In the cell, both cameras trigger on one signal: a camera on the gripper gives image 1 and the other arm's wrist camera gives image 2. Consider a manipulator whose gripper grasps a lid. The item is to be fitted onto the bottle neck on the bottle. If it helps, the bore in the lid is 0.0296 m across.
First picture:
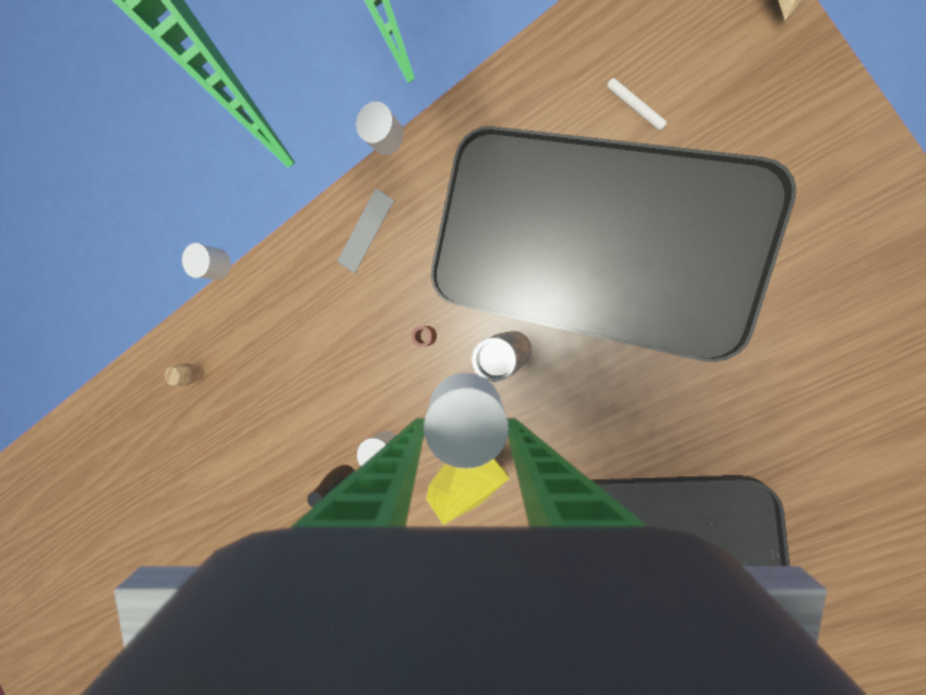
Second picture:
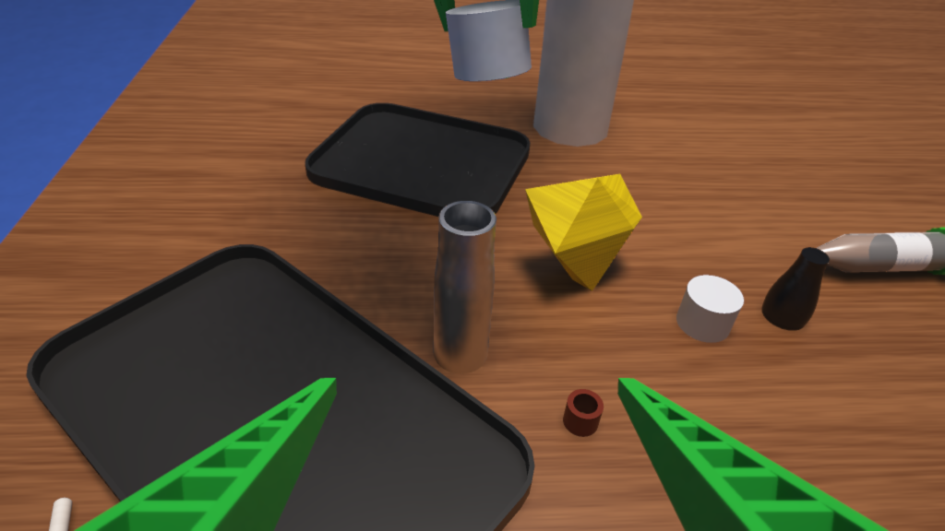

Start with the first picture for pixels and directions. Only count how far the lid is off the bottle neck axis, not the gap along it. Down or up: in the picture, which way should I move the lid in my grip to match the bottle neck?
up
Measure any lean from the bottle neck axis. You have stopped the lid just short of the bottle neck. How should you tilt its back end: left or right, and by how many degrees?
Left, 14°
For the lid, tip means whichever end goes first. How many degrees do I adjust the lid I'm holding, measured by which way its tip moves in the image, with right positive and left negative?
14°
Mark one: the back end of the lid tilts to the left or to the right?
right
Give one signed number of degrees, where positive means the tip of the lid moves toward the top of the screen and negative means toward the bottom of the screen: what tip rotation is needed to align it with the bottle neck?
-6
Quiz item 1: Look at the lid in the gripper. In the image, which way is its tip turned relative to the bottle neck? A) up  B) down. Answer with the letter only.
A
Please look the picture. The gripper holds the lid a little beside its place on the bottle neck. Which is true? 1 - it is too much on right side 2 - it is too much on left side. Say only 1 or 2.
2
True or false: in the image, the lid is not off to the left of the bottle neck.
False
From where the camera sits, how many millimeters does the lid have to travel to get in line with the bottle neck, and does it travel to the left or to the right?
0.8 mm, to the right
